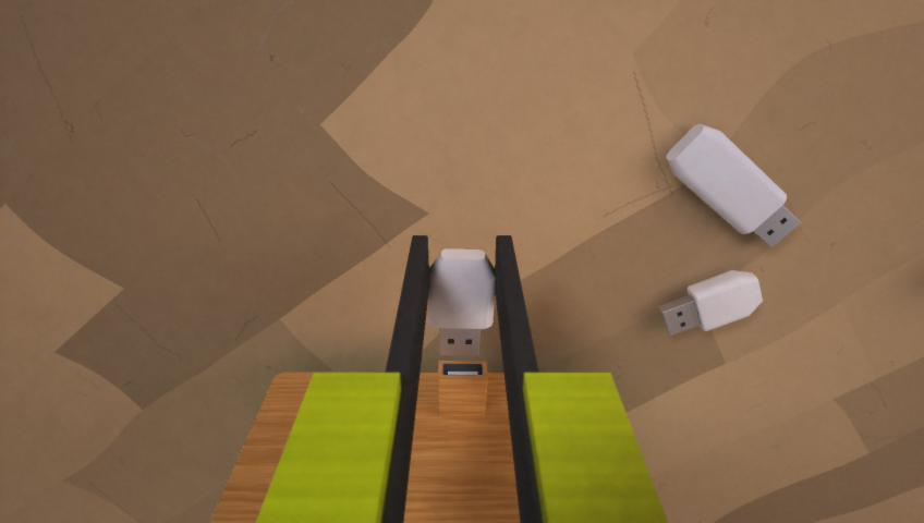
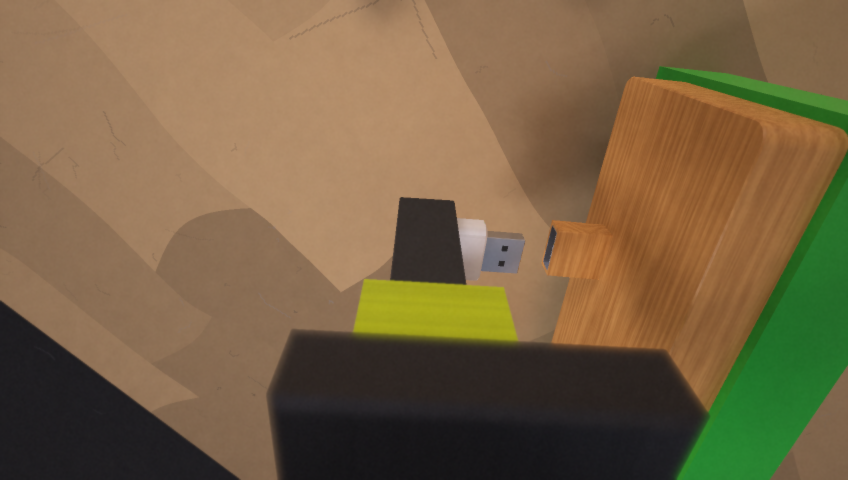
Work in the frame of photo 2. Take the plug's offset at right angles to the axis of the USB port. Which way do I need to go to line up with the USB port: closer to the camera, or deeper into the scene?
Deeper into the scene.
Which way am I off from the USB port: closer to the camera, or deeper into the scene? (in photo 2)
Closer to the camera.
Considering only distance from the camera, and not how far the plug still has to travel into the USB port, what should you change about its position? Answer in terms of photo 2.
Move it farther from the camera
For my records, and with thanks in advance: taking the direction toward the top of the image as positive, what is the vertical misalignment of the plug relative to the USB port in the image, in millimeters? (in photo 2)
-3 mm
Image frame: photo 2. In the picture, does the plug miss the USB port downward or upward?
It misses downward in the picture.
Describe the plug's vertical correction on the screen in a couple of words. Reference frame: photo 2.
Move it up
